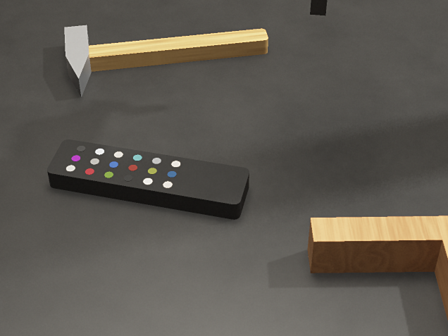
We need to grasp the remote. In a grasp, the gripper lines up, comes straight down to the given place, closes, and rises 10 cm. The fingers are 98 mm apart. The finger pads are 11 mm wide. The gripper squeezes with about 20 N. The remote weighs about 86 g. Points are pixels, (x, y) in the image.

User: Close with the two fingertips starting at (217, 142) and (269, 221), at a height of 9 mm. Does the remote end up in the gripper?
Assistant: No.
